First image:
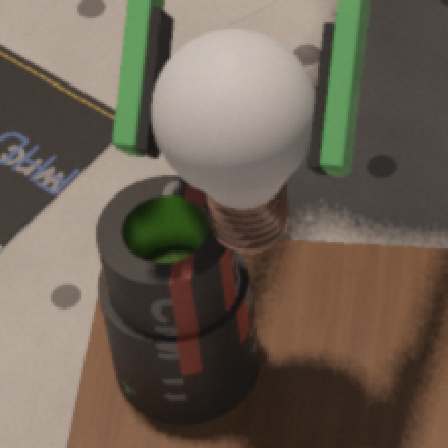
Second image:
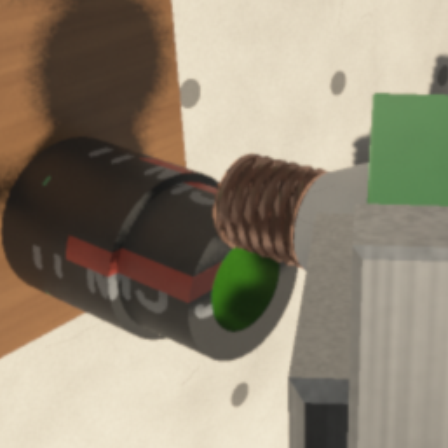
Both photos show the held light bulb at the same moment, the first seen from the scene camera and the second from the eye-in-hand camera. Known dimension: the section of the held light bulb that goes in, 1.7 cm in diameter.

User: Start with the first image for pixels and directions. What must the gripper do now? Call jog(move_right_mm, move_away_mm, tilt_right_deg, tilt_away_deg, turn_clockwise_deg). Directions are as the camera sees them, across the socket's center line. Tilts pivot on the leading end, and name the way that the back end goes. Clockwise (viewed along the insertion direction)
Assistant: jog(-18.0, 2.9, 1, 4, 0)
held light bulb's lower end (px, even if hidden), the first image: (250, 221)
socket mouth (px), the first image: (164, 228)
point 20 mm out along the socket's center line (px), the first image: (153, 166)
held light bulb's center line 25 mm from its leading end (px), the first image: (239, 149)
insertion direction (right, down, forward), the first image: [0.06, 0.53, 0.85]
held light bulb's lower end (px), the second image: (242, 199)
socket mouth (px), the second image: (247, 284)
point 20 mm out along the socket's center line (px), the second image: (333, 318)
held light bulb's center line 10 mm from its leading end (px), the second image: (289, 212)
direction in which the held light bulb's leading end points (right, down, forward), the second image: [-0.86, -0.21, 0.46]
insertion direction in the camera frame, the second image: [-0.82, -0.23, 0.52]
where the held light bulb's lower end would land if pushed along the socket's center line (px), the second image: (234, 196)
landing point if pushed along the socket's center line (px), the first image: (250, 227)
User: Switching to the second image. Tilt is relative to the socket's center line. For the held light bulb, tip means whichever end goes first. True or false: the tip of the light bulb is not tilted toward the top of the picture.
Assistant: True
